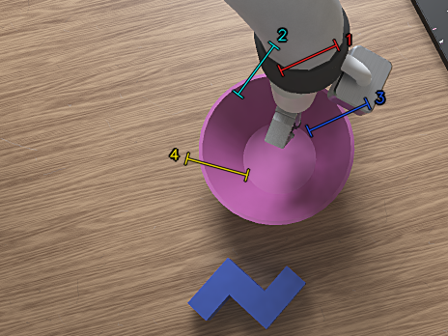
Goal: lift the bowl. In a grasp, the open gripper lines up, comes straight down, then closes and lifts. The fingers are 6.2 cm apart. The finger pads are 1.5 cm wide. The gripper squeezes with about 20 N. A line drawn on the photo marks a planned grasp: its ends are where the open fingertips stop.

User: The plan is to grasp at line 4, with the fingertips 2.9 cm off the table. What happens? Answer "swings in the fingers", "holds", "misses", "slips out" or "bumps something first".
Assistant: swings in the fingers
